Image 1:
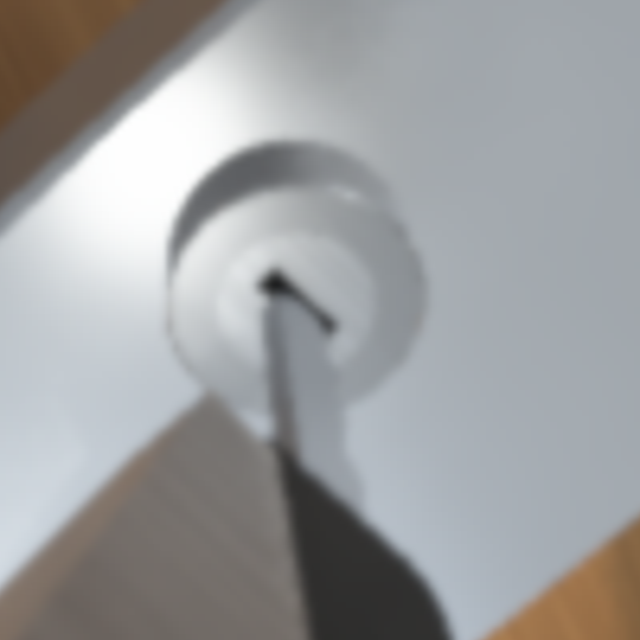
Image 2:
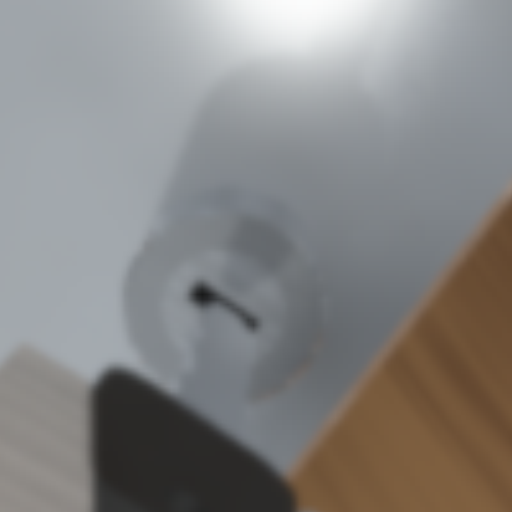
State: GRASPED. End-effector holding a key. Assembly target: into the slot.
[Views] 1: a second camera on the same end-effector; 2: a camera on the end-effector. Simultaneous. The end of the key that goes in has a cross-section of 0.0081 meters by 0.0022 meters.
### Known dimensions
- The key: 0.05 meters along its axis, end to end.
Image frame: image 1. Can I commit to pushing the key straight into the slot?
Yes. It's lined up and straight, so guide it straight in.
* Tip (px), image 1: [299, 317]
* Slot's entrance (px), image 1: [297, 306]
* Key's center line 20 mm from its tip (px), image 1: [318, 437]
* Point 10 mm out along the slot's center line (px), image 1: [305, 359]
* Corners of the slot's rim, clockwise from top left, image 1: [252, 284], [275, 264], [341, 327], [318, 346]
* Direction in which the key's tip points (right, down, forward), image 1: [-0.13, -0.36, 0.92]
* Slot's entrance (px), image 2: [223, 309]
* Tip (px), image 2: [221, 316]
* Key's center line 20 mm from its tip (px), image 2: [205, 384]
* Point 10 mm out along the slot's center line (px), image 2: [216, 340]
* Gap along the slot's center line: 2.2 mm
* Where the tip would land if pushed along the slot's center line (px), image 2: [223, 309]
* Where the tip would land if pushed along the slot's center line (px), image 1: [297, 306]
